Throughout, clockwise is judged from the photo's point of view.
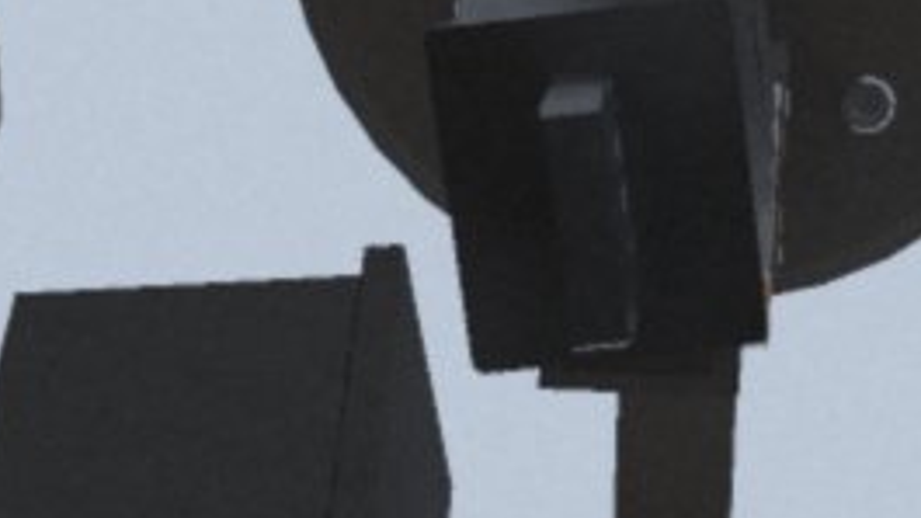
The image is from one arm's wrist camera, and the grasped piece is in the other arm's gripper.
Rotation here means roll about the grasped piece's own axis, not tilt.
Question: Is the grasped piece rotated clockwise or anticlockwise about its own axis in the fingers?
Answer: Anticlockwise
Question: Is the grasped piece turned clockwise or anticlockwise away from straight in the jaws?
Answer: Anticlockwise
